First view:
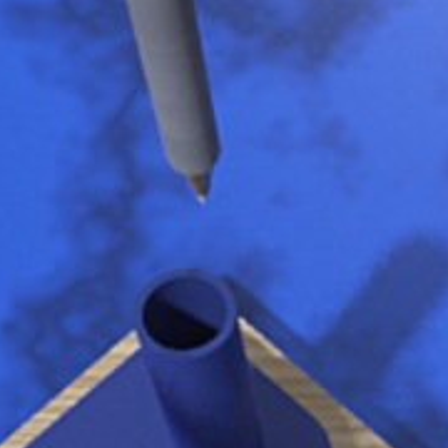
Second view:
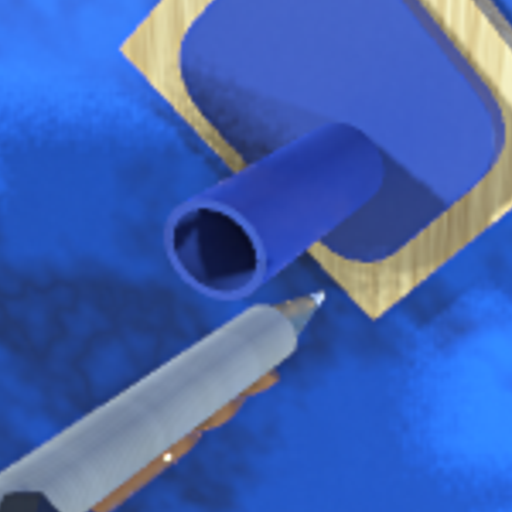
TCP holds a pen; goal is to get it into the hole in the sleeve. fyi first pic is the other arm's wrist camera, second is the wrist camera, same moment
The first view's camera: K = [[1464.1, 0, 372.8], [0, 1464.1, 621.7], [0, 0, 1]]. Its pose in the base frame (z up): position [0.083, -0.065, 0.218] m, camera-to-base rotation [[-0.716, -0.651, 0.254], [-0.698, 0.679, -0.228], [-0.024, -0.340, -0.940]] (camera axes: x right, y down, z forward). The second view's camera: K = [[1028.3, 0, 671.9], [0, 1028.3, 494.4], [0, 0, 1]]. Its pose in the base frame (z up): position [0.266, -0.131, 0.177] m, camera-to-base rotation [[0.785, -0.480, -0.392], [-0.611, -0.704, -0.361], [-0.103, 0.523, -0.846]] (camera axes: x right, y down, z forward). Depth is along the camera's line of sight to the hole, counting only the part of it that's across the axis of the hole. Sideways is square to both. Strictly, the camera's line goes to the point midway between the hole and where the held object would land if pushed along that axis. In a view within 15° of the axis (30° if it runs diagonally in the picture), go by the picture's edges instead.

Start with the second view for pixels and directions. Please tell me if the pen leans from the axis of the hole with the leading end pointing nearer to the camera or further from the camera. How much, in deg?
nearer, 6.0 degrees

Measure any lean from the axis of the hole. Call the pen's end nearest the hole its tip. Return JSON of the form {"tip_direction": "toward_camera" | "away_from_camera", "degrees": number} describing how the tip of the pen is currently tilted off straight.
{"tip_direction": "toward_camera", "degrees": 6.0}

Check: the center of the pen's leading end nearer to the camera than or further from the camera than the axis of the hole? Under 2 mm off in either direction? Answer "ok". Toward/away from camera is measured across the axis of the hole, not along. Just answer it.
nearer
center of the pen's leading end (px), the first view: [204, 201]
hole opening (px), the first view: [184, 313]
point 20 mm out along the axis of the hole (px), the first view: [160, 224]
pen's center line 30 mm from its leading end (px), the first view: [175, 70]
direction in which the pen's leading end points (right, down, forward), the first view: [0.00, 0.23, 0.97]
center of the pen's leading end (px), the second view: [322, 294]
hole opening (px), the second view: [215, 250]
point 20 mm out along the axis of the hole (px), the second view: [134, 305]
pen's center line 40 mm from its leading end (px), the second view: [125, 434]
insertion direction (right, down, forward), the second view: [0.10, -0.52, 0.85]
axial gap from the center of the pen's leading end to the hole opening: 3 mm
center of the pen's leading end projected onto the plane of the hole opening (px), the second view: [330, 287]
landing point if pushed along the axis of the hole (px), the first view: [207, 213]
